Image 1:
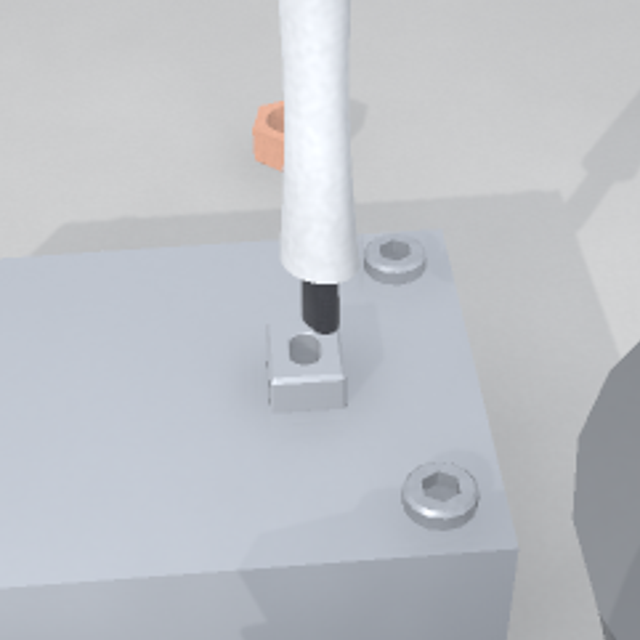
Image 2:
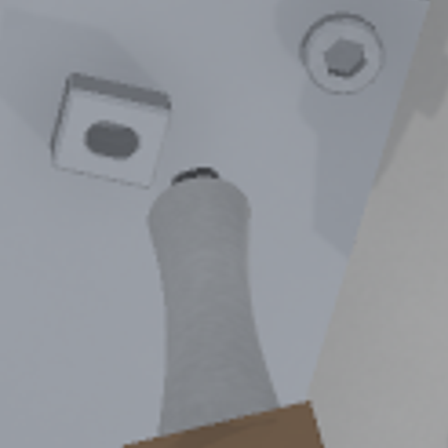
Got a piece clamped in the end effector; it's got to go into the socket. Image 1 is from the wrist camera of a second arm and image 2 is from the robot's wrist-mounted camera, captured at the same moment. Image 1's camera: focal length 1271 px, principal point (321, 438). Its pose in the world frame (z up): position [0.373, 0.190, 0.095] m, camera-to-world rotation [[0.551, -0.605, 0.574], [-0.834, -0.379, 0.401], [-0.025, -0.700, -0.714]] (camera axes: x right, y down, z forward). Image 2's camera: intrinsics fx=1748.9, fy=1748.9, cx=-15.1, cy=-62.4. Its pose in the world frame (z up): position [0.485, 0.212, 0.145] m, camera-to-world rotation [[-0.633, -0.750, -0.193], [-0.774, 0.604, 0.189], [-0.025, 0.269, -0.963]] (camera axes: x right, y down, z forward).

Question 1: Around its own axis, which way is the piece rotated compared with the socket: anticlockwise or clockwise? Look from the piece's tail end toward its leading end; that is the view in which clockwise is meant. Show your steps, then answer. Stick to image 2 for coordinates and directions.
Across its leading end, its midline runs from (171, 189) to (219, 176)
Matched to the socket, that would run from (171, 177) to (219, 188)
So it's rolled about 30° anticlockwise
Answer: anticlockwise
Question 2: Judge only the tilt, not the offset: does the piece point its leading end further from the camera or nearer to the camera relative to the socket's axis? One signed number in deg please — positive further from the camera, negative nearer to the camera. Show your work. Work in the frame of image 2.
If it were straight, the piece would be seen about 24° from end-on
It's seen about 22° from end-on
Its tail end leans 24 - 22 = 2° nearer to the camera, so its leading end points further from the camera
Answer: 2
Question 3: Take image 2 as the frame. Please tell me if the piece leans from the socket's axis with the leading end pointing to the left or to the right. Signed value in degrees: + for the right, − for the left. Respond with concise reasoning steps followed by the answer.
Leading end at (195, 183)
30 mm back along its center line: (217, 388)
If it were straight, that would be at (244, 401)
The difference has a component of 24.7 px to the left
At about 18.13 px/mm, that's 24.7 / 18.13 = 1.4 mm
Its tail end leans asin(1.4 / 30) = 3° that way, so its leading end points to the right
Answer: 3
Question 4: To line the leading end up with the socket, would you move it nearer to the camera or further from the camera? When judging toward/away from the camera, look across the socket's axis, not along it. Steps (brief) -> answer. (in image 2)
Image 2: leading end at (195, 183), socket at (111, 141)
Image 1: leading end at (320, 322), socket at (304, 347)
Let g be the gap along the axis, d the offset away from image 2's camera, and s the offset to the right in image 2
s ≈ 5.6 mm
In image 2 it looks 3.6 mm out along the axis: 0.38 g + 0.92 d - 0.05 s = 3.6
In image 1 it looks 2.0 mm out along the axis: 0.75 g - 0.28 d - 0.6 s = 2.0
Solving: g = 7.6 mm, d = 1.1 mm
Answer: nearer
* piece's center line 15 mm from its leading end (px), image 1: (317, 158)
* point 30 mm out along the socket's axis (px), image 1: (290, 32)
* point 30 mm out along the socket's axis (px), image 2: (133, 332)
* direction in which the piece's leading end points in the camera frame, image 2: [0.08, -0.24, 0.97]
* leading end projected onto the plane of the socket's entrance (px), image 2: (186, 143)
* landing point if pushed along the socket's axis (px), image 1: (322, 390)
